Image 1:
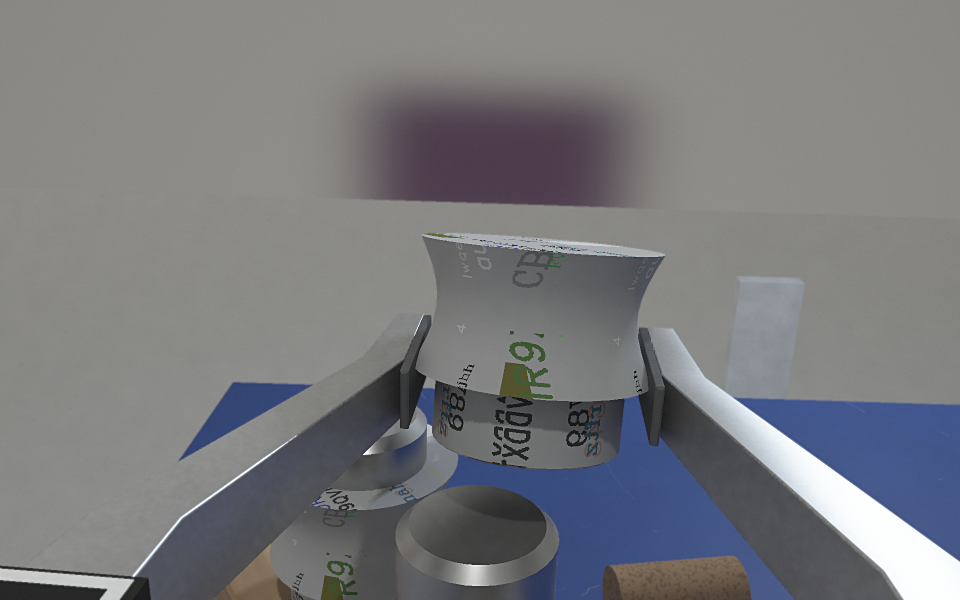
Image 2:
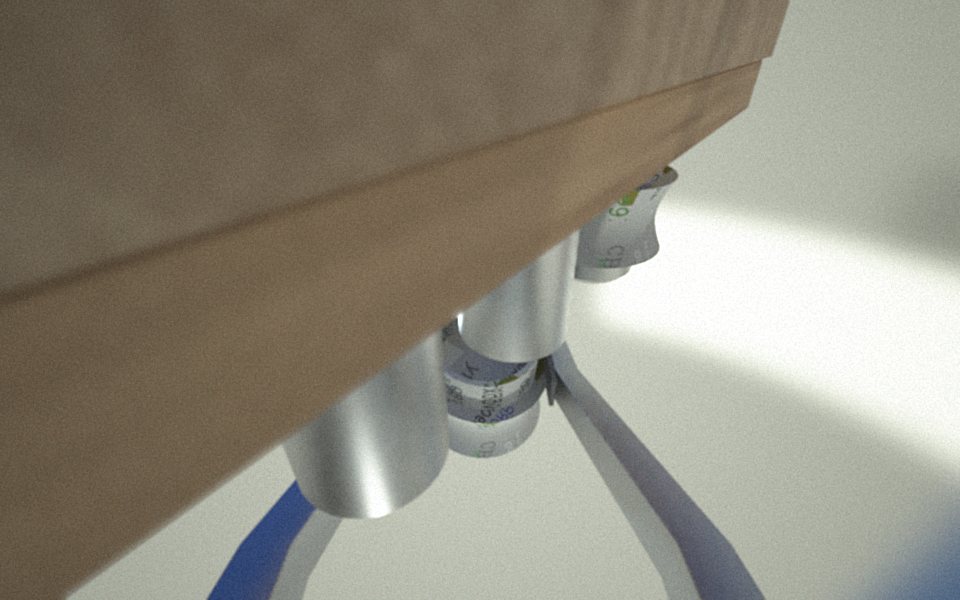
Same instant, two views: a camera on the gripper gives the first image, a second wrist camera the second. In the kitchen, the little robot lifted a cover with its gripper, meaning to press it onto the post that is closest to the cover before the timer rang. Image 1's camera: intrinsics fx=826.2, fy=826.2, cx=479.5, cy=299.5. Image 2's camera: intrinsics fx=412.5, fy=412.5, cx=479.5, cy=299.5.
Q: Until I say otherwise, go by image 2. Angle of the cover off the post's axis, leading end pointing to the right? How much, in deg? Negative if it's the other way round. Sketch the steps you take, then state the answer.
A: Leading end at [484, 339]
30 mm back along its center line: [482, 399]
If it were straight, that would be at [485, 415]
The difference has a component of 3.8 px to the left
At about 3.14 px/mm, that's 3.8 / 3.14 = 1.2 mm
Its back end leans asin(1.2 / 30) = 2° that way, so its leading end points to the right
Final answer: 2
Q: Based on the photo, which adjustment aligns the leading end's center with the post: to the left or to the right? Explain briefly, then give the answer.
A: Leading end at [484, 339], post at [512, 333]
Gap along the axis ≈ 9.5 mm
Pushed straight on, it lands at [484, 310]
Its miss has a component of 27.8 px to the left
Scale that way ≈ 4.0 px/mm
Offset = 27.8 / 4.0 = 7.0 mm
Final answer: Right
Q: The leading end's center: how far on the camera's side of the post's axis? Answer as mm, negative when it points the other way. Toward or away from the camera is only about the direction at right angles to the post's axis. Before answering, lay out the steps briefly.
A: Image 2: leading end at [484, 339], post at [512, 333]
Image 1: leading end at [525, 439], post at [477, 522]
Let g be the gap along the axis, d the offset away from image 2's camera, and s the offset to the right in image 2
s ≈ -7.0 mm
In image 2 it looks 2.0 mm out along the axis: 0.8 g - 0.6 d - 0.03 s = 2.0
In image 1 it looks 13.2 mm out along the axis: 0.83 g + 0.56 d + 0.01 s = 13.2
Solving: g = 9.5 mm, d = 9.7 mm
Final answer: -9.7
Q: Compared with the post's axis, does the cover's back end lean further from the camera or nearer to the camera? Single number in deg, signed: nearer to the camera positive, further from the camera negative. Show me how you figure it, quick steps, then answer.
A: Leading end at [484, 339]
30 mm back along its center line: [482, 399]
If it were straight, that would be at [485, 415]
The difference has a component of 14.4 px further from the camera
At about 2.39 px/mm, that's 14.4 / 2.39 = 6.0 mm
Its back end leans asin(6.0 / 30) = 12° that way, so its leading end points nearer to the camera
Final answer: -12
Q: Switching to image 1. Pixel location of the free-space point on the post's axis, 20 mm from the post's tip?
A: [481, 404]
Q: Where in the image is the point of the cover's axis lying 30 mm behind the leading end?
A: [541, 253]
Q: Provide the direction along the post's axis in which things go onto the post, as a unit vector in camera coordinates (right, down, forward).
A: [-0.03, 0.95, 0.32]
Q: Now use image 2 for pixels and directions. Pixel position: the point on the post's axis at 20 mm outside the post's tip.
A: [509, 393]
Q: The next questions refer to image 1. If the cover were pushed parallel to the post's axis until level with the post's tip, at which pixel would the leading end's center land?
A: [522, 490]
